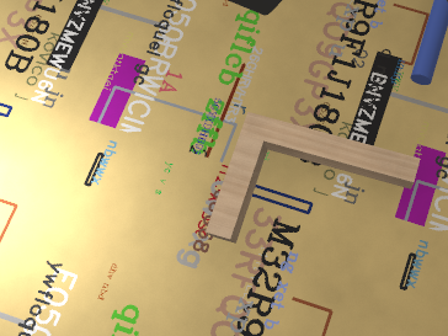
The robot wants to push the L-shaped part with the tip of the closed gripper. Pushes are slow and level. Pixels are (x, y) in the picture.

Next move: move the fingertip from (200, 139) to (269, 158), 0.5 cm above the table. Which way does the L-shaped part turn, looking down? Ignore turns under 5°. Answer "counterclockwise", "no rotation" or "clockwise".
no rotation
